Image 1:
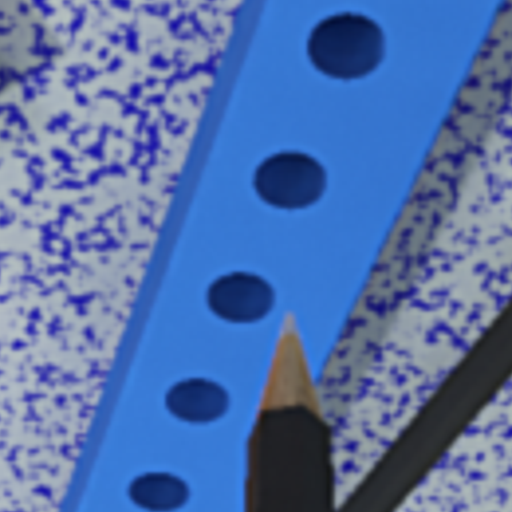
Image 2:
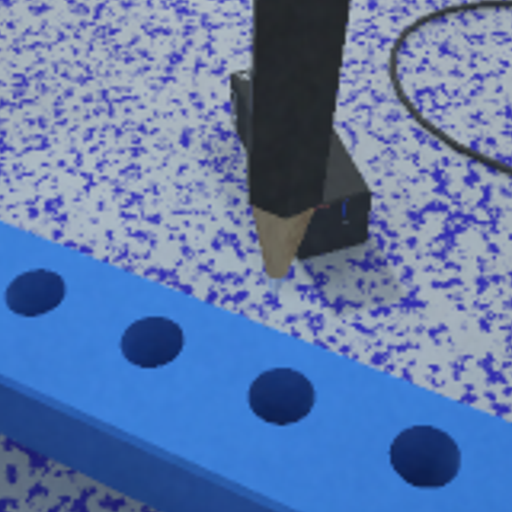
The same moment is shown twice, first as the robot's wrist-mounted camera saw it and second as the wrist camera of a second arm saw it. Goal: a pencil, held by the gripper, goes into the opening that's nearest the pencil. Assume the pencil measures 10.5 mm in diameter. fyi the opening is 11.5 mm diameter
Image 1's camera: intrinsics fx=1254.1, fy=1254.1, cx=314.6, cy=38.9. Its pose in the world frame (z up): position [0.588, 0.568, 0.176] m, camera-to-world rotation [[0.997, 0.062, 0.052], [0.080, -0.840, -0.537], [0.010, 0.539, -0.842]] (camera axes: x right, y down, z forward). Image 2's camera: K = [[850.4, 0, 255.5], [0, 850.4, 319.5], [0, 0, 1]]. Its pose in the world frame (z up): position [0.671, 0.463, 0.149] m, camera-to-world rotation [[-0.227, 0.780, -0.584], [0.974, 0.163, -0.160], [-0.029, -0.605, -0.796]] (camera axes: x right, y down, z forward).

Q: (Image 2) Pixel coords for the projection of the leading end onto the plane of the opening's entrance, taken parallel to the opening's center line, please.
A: [276, 395]
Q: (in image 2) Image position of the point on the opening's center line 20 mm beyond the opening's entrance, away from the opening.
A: [280, 325]
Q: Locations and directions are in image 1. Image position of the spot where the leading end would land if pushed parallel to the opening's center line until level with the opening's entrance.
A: [290, 185]
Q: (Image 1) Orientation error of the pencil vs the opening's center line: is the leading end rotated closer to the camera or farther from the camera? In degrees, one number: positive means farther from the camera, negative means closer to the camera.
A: 4
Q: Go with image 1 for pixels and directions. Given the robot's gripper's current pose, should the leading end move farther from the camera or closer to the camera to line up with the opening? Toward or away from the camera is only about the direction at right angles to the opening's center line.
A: Closer
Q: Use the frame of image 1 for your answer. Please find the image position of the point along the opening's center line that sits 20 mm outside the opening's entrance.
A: [289, 271]
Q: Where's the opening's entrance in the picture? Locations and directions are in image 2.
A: [281, 395]
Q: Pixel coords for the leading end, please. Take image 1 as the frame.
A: [289, 315]
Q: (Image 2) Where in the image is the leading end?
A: [274, 293]
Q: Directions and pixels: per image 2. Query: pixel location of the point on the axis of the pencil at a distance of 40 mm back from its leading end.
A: [294, 62]
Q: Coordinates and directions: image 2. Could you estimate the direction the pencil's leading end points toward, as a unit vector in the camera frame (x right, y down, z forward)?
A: [-0.04, 0.59, 0.81]
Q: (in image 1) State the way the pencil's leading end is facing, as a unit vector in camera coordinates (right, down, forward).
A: [-0.02, -0.48, 0.88]
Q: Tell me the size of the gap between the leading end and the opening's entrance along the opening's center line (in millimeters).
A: 27.5 mm
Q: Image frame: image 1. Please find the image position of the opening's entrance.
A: [290, 181]
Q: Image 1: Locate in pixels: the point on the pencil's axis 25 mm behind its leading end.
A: [289, 458]
